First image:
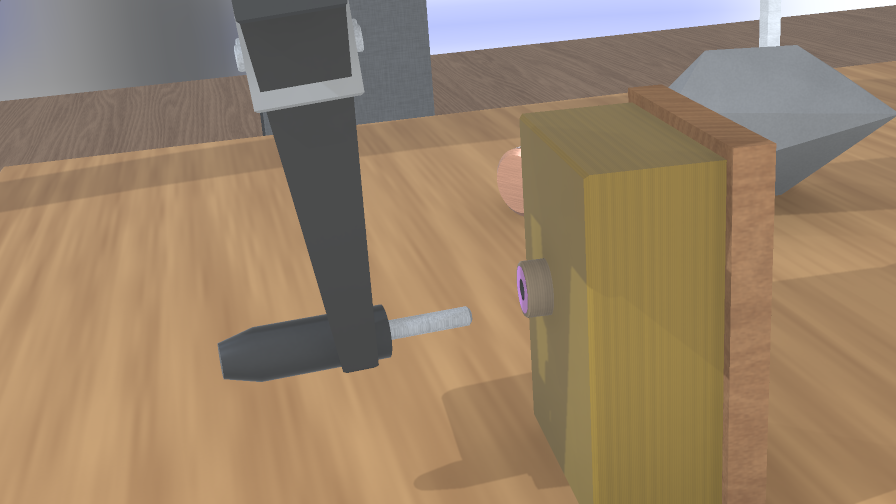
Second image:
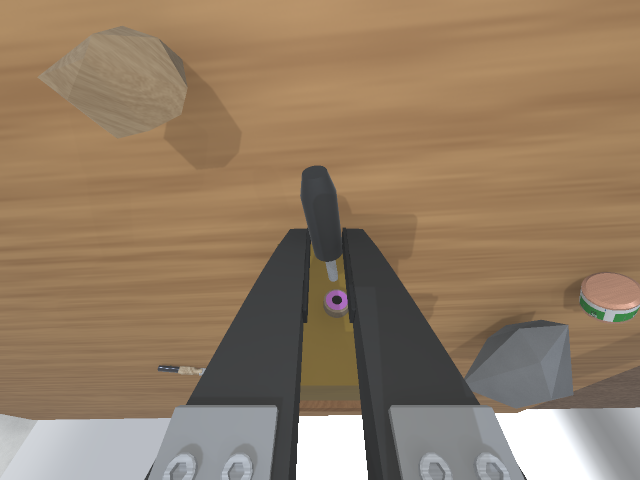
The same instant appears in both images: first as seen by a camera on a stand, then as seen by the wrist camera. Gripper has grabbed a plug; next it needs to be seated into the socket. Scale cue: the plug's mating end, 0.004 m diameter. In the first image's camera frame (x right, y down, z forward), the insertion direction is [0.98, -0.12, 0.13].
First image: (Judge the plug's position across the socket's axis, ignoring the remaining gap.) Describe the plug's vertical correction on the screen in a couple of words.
Move it up

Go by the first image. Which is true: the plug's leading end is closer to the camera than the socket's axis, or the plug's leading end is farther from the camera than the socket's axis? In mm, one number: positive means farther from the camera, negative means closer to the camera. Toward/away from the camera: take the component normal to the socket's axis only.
-0.3
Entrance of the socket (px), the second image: (336, 299)
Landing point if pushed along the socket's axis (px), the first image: (524, 308)
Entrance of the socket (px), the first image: (522, 289)
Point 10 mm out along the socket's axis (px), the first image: (474, 295)
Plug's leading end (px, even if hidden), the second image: (333, 278)
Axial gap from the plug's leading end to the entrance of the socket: 11.5 mm

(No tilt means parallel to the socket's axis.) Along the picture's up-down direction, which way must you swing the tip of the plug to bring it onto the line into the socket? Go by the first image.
Downward

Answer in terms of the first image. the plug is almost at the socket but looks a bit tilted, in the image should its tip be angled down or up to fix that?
its tip should be angled down.
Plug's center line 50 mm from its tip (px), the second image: (314, 174)
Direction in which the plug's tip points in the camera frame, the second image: [0.14, 0.69, 0.71]
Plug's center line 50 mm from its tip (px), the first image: (225, 360)

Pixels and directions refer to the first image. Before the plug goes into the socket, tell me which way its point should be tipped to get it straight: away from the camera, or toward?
Toward

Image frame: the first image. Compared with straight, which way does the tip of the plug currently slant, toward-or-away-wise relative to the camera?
Away from the camera
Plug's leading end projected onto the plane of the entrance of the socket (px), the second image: (332, 293)
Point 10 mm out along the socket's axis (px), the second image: (338, 287)
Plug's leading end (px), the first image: (470, 315)

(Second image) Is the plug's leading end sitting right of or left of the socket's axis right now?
Left

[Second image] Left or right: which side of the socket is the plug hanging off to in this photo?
left
